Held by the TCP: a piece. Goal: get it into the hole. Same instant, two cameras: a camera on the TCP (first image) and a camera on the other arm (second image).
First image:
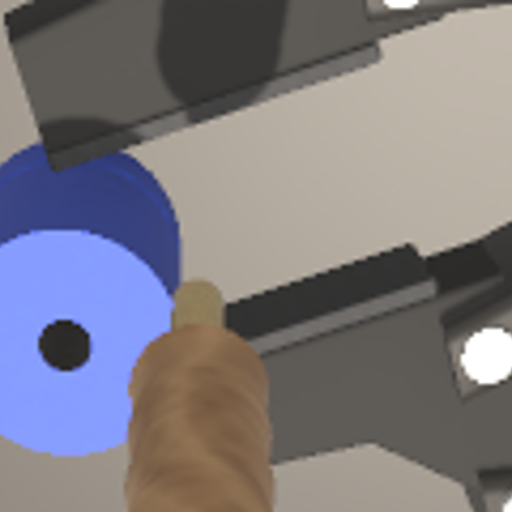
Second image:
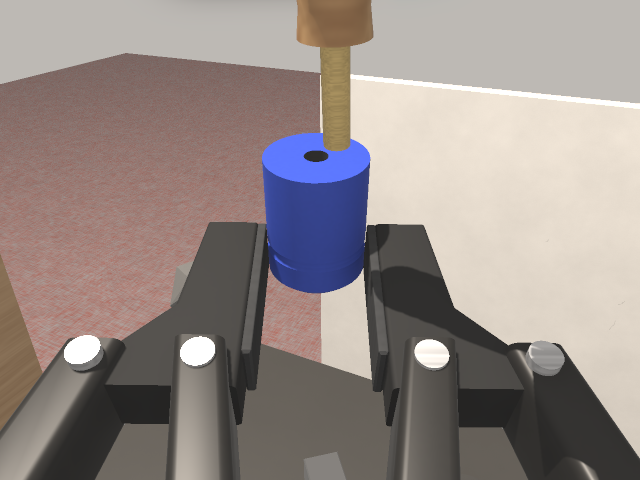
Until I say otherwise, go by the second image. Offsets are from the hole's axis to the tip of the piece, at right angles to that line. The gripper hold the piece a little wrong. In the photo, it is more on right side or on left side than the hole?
Right side
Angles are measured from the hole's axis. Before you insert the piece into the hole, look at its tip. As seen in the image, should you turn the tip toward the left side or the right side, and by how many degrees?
The left side, 2 degrees
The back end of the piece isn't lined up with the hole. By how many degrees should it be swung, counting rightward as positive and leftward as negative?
+2°
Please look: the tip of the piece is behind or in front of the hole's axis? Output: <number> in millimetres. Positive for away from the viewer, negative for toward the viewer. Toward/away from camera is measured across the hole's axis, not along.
-11.4
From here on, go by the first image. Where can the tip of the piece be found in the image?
(197, 303)
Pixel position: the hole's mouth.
(65, 345)
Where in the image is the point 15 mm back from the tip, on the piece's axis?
(198, 394)
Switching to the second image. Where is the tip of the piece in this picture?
(336, 145)
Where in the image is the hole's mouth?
(316, 156)
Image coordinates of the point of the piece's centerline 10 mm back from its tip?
(335, 73)
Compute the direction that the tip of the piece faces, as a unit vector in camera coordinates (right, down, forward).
[0.04, 0.81, 0.58]
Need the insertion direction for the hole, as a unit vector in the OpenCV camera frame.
[0.00, 0.81, 0.59]
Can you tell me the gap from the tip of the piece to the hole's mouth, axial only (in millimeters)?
7.5
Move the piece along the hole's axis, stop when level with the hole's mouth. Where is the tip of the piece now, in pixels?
(335, 192)
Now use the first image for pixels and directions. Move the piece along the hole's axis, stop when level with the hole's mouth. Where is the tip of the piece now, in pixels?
(197, 266)
